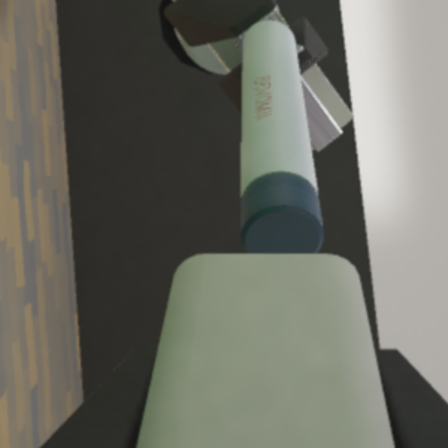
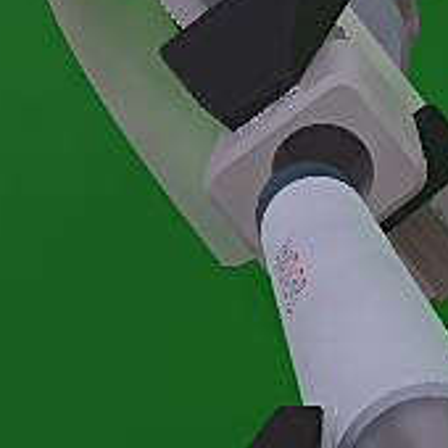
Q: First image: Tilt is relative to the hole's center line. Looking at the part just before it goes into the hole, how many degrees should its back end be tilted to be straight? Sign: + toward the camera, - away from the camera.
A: -9°
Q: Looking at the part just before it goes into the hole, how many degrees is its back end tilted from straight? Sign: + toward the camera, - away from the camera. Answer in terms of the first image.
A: +9°
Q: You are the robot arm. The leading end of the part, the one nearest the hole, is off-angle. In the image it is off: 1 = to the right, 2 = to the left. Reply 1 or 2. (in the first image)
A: 1
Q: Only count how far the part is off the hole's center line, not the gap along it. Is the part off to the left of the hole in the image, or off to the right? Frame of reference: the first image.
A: It's off to the right.
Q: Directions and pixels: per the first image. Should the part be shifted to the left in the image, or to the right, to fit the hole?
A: It should be shifted to the left.
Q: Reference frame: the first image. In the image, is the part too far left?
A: No
